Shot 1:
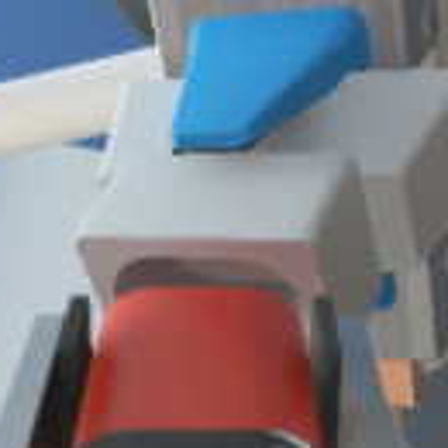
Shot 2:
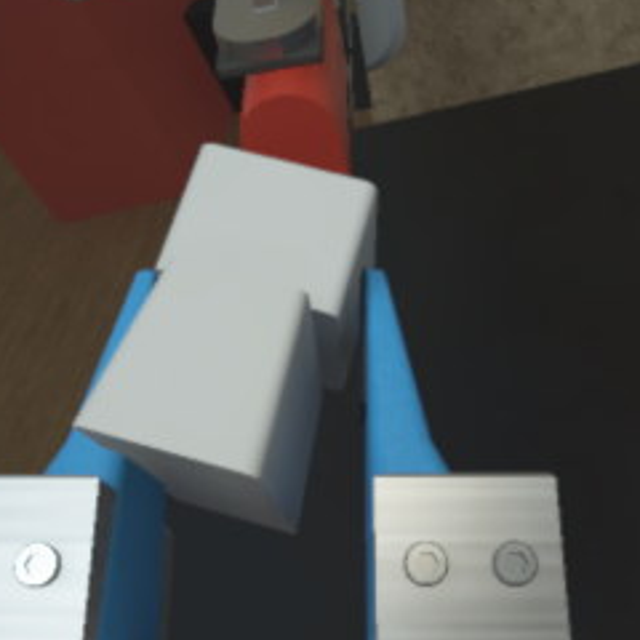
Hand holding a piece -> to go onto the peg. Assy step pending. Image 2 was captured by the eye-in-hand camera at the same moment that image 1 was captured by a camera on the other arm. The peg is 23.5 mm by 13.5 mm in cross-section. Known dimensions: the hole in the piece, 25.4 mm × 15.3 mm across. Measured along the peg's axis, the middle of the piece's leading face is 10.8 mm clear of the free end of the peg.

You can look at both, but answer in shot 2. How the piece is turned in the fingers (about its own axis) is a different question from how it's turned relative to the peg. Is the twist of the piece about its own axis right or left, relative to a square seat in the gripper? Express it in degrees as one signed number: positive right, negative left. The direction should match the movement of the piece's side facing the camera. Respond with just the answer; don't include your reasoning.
0

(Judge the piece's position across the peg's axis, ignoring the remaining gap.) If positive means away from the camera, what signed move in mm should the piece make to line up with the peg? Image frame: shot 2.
-1 mm

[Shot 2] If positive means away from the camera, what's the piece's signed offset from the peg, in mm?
+1 mm

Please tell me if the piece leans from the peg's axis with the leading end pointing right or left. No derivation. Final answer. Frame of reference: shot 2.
right

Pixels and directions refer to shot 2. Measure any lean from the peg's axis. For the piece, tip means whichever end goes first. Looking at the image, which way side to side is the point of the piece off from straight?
Right

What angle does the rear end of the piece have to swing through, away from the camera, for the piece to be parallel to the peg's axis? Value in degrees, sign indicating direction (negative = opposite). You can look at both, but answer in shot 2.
-25

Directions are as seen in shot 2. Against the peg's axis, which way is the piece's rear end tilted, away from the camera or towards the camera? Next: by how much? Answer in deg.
25° away

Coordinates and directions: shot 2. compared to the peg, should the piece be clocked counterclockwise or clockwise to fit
counterclockwise

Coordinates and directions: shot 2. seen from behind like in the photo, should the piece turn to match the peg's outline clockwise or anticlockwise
anticlockwise
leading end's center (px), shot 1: (209, 307)
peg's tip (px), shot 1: (202, 343)
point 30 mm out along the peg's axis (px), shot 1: (204, 253)
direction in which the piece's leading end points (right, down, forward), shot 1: [-0.33, 0.71, -0.63]
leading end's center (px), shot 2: (297, 223)
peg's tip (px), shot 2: (297, 169)
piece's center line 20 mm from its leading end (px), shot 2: (251, 363)
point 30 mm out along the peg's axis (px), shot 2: (294, 324)
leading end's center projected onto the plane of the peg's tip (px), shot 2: (298, 174)
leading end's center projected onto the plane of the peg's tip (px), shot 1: (208, 343)

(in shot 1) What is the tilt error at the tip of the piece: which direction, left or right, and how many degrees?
Left, 19°

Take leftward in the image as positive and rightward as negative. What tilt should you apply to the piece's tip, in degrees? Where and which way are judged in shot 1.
-19°
